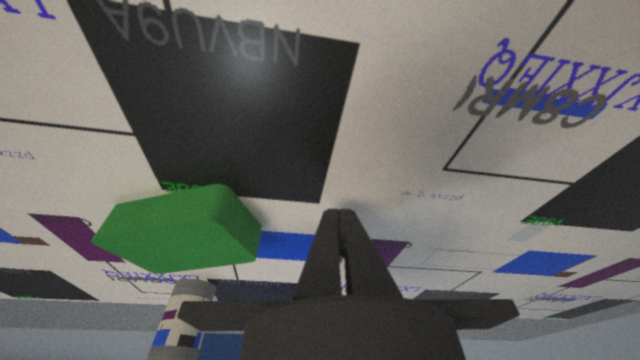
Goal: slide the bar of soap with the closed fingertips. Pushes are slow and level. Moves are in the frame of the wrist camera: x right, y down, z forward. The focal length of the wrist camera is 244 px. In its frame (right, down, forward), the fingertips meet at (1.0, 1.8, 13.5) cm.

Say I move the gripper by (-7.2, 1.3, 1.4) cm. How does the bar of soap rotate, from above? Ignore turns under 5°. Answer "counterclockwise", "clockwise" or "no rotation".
no rotation
